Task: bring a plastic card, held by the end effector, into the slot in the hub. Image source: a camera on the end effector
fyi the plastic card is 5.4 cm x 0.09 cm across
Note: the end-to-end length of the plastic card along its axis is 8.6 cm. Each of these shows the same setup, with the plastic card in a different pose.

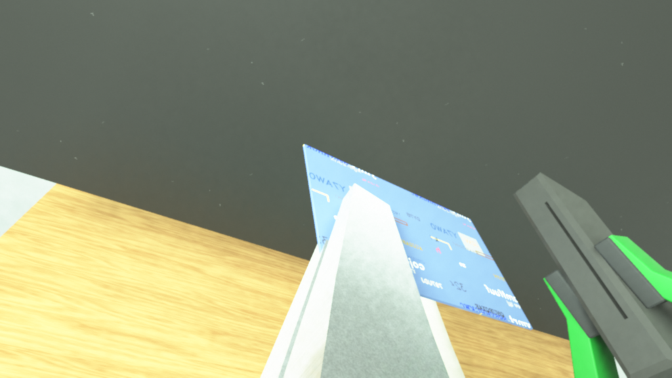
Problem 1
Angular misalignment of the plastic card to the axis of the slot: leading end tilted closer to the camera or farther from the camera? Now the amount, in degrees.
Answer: 0.4 deg closer
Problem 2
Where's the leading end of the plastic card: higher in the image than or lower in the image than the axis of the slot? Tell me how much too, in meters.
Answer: 0.0186 m lower
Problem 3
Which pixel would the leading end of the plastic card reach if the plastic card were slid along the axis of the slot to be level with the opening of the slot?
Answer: [524, 278]
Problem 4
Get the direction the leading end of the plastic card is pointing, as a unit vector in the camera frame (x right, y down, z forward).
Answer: [0.83, 0.34, 0.45]

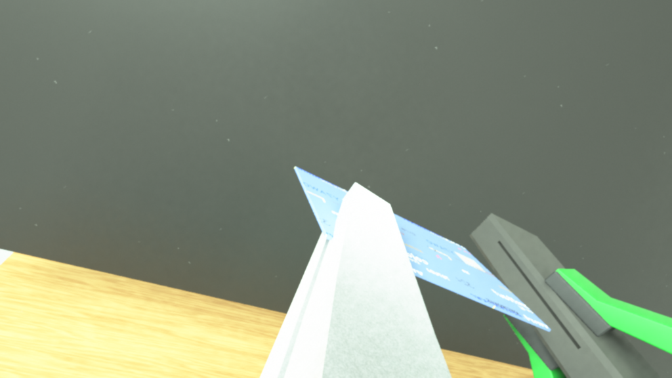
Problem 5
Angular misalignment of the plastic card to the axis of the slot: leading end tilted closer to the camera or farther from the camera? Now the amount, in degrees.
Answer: 5.9 deg closer
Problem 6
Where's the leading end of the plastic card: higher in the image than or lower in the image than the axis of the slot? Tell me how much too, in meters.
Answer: 0.0031 m lower
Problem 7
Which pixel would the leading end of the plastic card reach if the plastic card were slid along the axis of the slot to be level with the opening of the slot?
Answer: [527, 293]
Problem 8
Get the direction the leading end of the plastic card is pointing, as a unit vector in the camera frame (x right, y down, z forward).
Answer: [0.84, 0.40, 0.37]

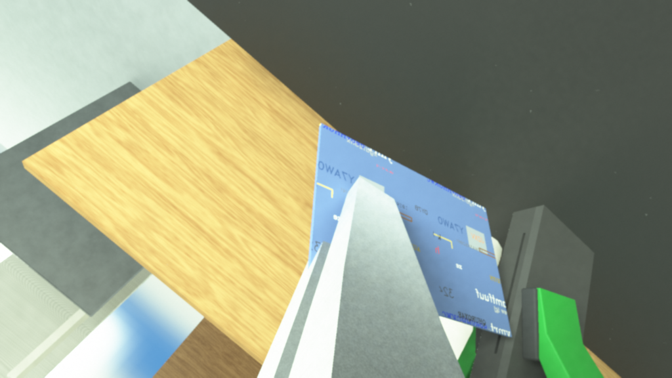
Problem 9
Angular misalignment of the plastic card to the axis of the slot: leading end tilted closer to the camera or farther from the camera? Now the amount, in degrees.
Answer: 13.9 deg farther
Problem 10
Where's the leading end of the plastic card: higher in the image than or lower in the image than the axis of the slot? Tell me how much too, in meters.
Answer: 0.0028 m higher
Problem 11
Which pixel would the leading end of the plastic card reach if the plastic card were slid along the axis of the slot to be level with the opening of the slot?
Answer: [513, 281]
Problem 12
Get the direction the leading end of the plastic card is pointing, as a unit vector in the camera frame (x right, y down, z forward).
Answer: [0.81, 0.36, 0.46]

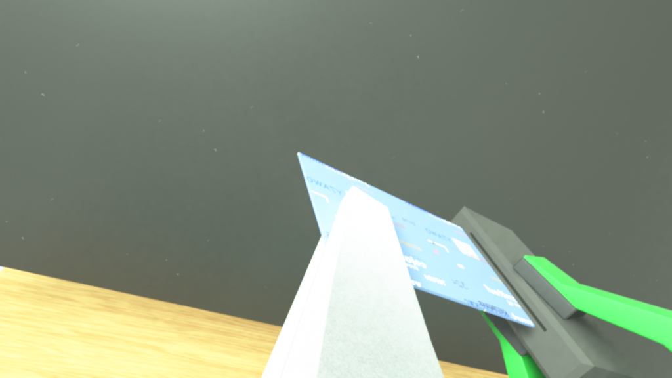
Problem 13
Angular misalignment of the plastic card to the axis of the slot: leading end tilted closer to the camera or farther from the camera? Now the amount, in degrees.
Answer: 0.0 deg
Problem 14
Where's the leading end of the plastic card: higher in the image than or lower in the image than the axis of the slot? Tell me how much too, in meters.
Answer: 0.0000 m
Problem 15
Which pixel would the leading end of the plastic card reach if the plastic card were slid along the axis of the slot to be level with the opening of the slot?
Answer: [502, 275]
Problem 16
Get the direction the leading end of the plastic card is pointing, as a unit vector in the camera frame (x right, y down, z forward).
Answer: [0.81, 0.36, 0.46]

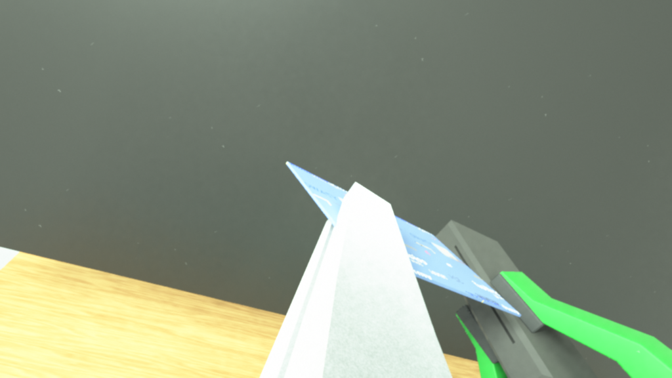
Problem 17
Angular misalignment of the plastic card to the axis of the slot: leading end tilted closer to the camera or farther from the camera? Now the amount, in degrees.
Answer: 8.2 deg farther
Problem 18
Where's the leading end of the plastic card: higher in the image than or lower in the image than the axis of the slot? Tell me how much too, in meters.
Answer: 0.0055 m higher
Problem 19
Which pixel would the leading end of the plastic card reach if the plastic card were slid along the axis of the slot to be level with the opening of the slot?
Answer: [491, 279]
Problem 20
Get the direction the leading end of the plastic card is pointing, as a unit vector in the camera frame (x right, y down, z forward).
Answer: [0.73, 0.37, 0.58]

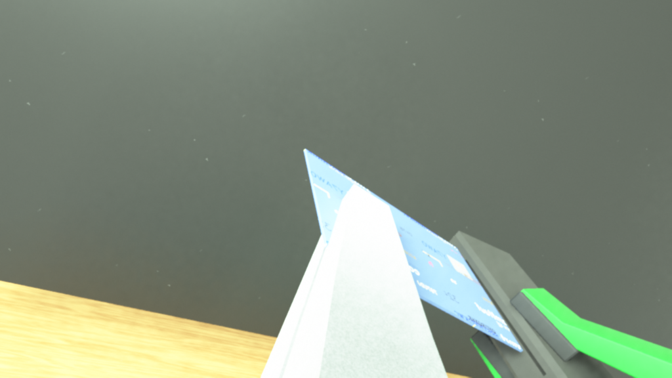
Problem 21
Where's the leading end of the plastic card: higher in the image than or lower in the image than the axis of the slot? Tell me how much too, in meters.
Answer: 0.0041 m higher
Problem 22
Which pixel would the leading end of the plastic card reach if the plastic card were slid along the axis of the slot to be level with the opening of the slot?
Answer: [488, 294]
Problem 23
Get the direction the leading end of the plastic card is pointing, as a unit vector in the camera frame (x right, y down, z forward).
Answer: [0.76, 0.48, 0.44]

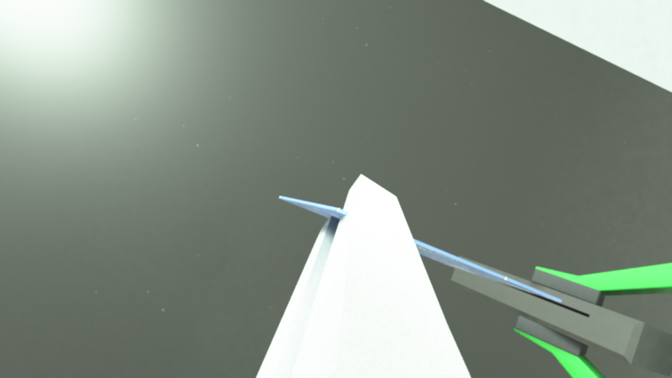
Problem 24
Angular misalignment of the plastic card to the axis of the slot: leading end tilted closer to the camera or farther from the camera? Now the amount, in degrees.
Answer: 8.4 deg closer
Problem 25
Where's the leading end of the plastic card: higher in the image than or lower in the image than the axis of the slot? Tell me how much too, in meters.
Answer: 0.0001 m lower
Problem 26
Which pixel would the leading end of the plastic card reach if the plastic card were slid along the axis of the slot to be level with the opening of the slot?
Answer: [542, 298]
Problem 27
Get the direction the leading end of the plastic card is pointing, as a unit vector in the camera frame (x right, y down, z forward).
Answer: [0.85, 0.37, 0.38]
